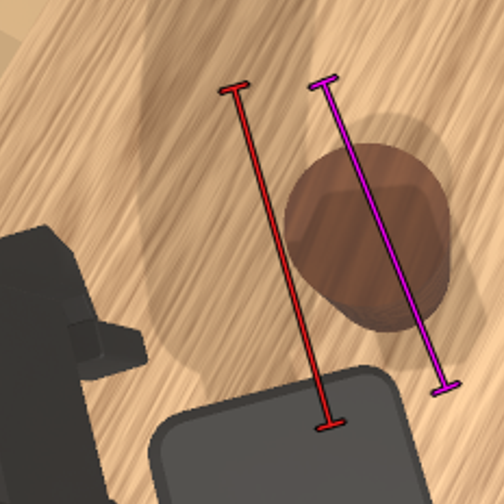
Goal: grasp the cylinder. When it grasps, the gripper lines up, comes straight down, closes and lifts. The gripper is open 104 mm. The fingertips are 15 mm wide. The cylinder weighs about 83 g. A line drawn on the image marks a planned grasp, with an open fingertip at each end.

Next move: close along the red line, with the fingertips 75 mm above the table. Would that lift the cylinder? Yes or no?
No
